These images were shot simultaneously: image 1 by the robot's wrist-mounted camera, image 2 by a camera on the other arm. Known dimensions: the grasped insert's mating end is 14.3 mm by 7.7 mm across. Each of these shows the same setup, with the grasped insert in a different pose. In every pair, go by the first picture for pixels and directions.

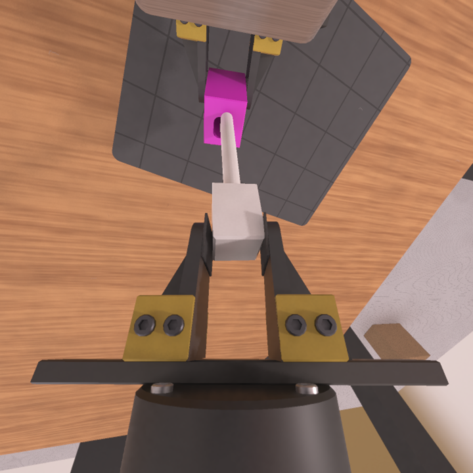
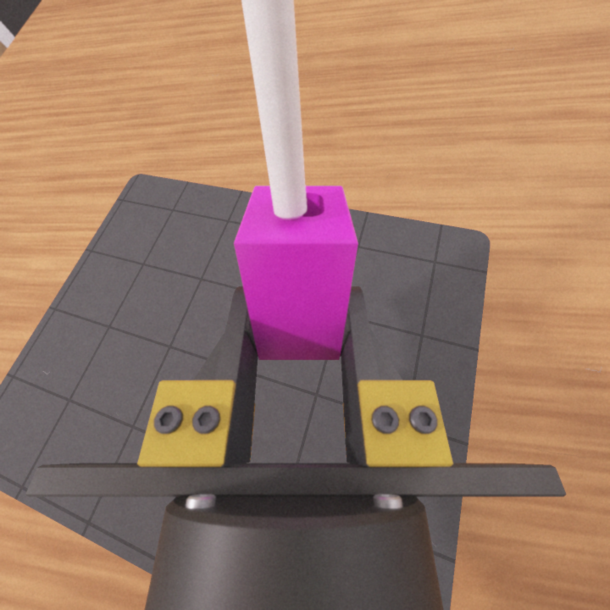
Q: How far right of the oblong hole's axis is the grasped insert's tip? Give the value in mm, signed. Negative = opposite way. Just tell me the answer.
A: 4.5
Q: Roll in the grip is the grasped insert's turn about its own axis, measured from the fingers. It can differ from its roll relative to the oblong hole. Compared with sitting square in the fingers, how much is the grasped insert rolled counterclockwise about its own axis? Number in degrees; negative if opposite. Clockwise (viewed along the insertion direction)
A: -7.7
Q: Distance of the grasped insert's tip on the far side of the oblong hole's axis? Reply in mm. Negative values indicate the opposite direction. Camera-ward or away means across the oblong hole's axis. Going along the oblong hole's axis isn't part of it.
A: -4.6
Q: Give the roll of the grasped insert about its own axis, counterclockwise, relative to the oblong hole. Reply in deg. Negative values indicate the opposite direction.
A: 1.6
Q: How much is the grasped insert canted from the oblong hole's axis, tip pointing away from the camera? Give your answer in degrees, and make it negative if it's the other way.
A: 0.0
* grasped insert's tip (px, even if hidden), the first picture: (226,122)
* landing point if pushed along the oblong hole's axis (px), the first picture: (226,121)

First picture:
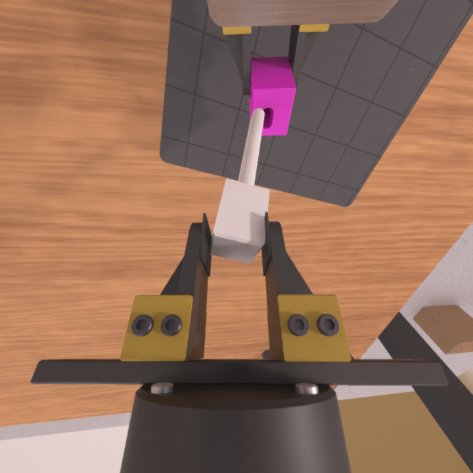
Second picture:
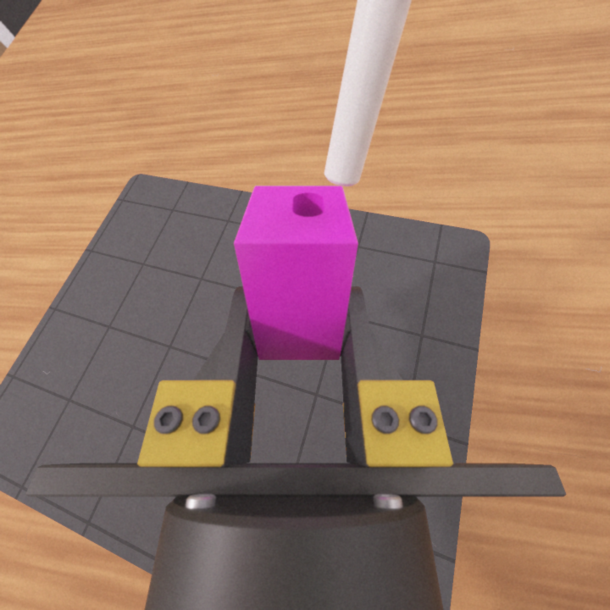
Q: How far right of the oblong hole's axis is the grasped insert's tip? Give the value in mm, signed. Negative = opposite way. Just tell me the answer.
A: -6.6
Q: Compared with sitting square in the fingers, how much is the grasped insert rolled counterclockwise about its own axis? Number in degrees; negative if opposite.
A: -13.3
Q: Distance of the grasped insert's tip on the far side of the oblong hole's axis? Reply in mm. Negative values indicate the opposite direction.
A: -6.6
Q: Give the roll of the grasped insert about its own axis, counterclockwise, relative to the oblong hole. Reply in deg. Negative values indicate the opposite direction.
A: -13.2
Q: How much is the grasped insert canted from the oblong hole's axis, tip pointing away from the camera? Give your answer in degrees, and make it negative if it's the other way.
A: 2.9
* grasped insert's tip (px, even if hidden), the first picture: (257,118)
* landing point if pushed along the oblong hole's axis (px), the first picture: (256,111)
